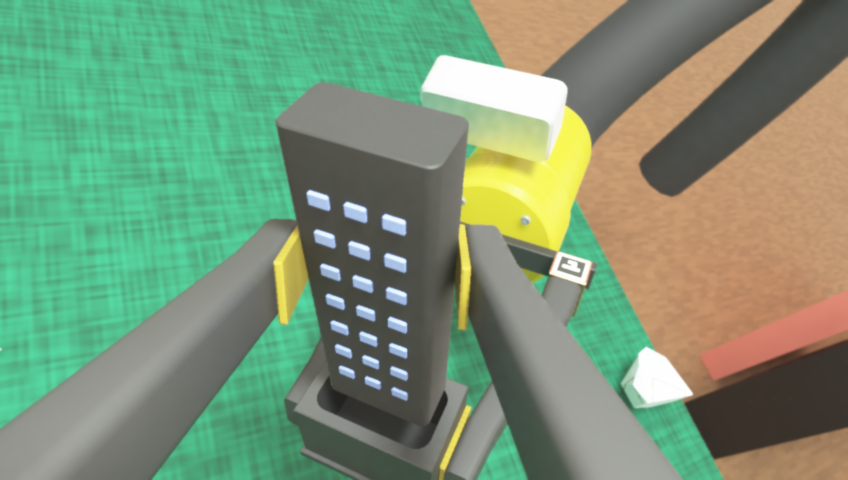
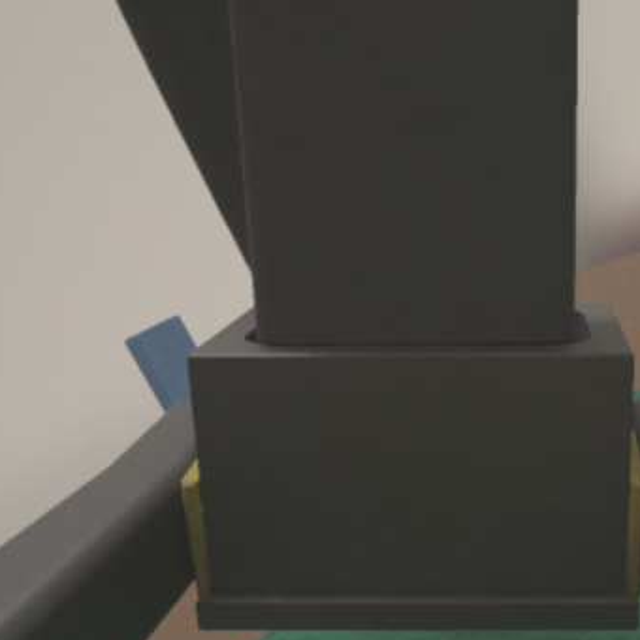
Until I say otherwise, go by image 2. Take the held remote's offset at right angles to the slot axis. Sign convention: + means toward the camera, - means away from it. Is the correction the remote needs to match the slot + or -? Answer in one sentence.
The correction is -.
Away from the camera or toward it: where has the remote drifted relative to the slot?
Toward it
